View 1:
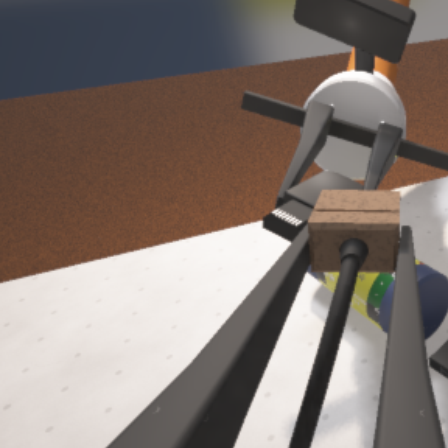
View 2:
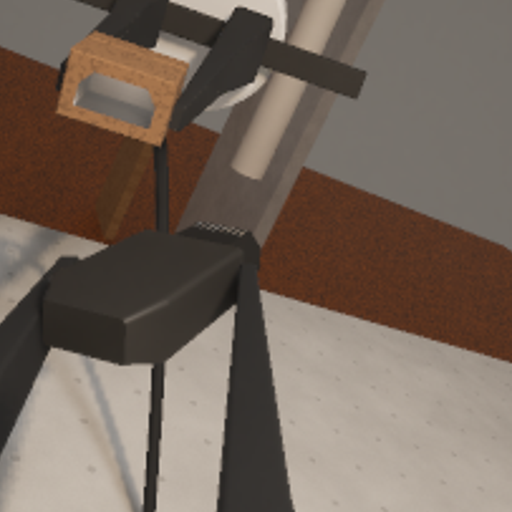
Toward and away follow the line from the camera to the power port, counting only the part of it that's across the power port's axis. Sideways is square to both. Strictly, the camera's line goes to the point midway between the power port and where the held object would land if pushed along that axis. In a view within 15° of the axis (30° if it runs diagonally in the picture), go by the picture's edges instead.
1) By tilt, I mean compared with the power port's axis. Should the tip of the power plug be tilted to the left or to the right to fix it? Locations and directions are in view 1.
The tip should be tilted to the right.
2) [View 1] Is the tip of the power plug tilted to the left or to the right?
The tip is tilted to the left.
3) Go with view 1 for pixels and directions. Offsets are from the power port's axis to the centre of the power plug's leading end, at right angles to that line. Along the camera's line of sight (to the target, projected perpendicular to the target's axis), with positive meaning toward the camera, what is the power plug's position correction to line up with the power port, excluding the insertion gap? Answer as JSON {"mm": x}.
{"mm": 26}
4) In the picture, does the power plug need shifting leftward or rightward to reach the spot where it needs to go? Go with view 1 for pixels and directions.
It needs shifting rightward.
